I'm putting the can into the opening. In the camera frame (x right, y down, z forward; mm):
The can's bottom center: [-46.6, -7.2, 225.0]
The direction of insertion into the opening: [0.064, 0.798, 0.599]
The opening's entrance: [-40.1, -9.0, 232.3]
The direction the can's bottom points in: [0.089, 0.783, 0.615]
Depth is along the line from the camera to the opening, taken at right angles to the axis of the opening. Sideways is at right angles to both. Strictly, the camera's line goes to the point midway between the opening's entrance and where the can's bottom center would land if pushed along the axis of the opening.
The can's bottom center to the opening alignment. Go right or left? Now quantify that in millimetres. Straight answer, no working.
8 mm right
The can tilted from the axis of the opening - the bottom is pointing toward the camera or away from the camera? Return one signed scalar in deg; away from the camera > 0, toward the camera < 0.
1
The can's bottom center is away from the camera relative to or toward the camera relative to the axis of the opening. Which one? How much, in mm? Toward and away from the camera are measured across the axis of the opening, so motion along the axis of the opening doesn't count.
5 mm toward
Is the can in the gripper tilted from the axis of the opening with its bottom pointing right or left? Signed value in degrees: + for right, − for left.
2
